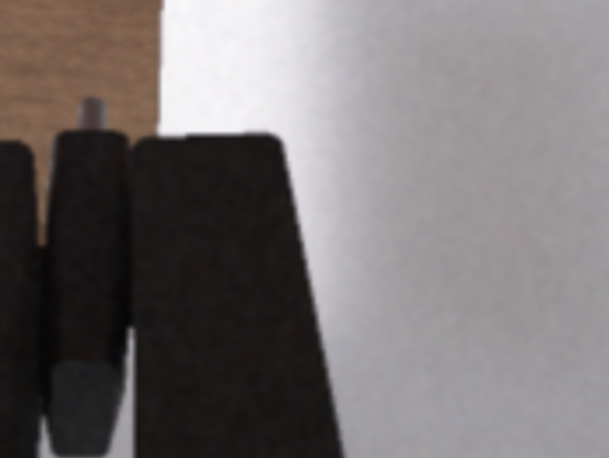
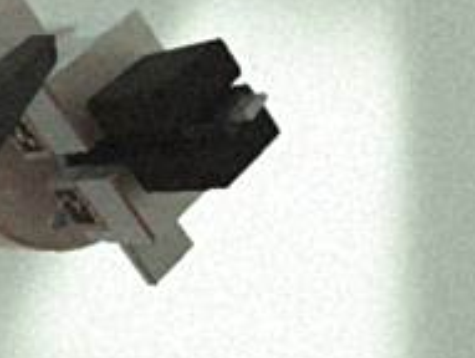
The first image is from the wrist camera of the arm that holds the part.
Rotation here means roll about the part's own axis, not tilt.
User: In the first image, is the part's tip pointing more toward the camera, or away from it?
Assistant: Away

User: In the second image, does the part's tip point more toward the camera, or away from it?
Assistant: Toward
